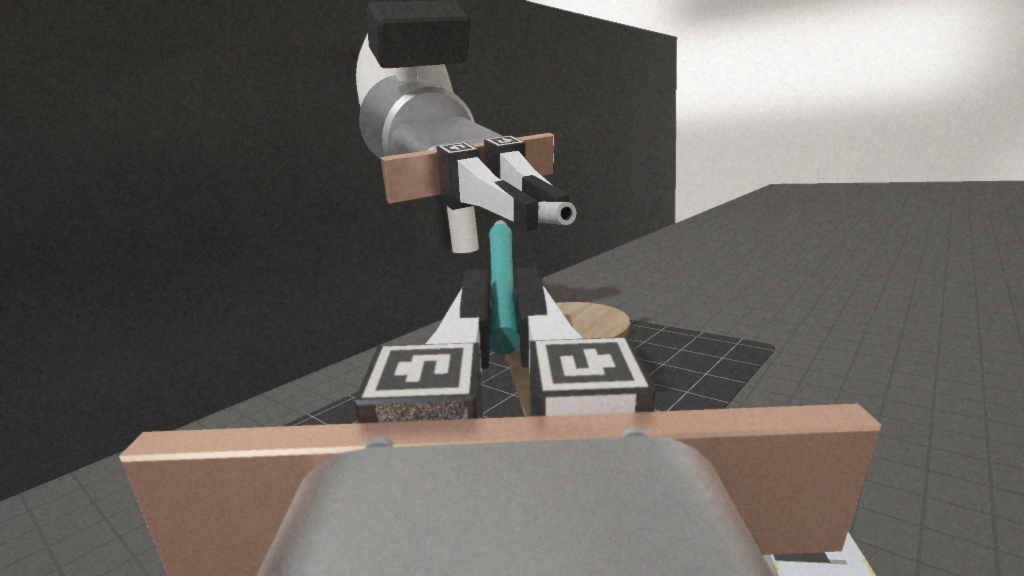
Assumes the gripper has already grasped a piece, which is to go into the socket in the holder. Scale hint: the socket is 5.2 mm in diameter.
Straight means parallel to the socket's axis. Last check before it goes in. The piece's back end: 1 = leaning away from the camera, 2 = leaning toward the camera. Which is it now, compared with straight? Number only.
2
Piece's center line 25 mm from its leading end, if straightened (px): (529, 229)

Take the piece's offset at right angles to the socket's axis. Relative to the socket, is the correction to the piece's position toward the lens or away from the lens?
Away from the lens
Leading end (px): (500, 226)
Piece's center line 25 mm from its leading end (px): (501, 253)
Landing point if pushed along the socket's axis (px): (491, 225)

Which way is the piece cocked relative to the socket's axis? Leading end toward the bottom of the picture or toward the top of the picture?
Up

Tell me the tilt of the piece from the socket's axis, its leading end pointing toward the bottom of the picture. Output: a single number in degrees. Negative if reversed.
-20
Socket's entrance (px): (566, 213)
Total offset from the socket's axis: 34 mm
